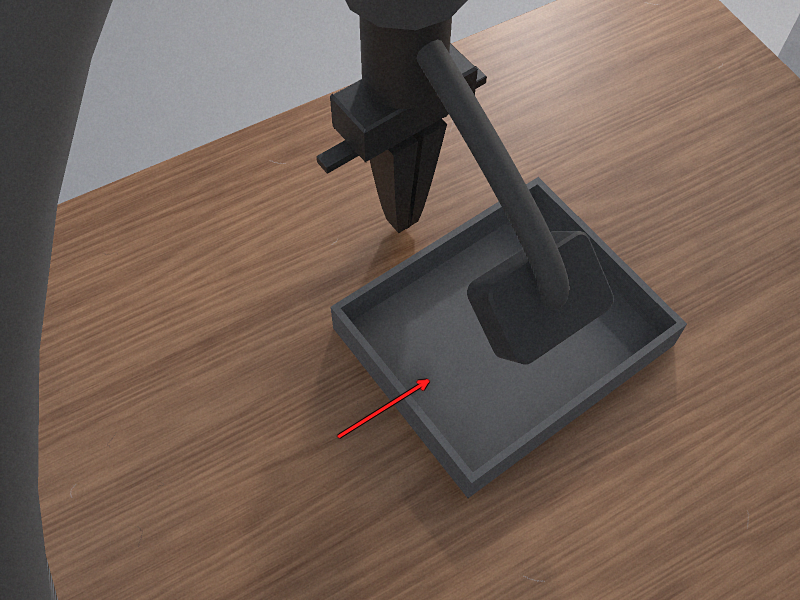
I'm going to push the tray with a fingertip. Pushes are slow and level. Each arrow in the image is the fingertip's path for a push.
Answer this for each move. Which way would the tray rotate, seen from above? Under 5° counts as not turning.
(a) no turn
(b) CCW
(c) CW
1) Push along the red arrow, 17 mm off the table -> a
